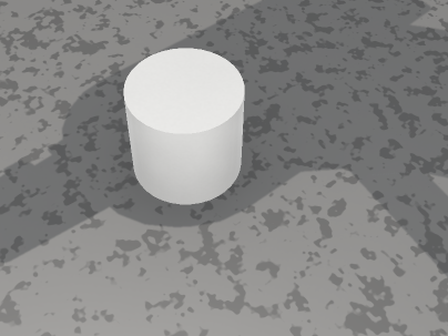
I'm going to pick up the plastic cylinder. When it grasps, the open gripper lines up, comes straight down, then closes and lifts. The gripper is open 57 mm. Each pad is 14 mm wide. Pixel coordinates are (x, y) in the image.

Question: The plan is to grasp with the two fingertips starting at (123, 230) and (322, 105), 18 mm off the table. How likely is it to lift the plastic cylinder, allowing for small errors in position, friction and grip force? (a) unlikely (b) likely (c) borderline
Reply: a
